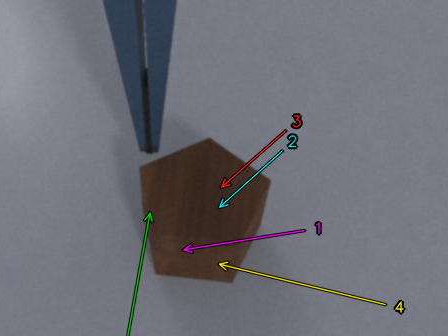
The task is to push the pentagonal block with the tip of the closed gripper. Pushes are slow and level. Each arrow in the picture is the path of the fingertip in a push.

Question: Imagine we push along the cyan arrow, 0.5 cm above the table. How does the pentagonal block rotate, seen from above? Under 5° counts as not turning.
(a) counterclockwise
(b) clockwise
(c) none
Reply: c
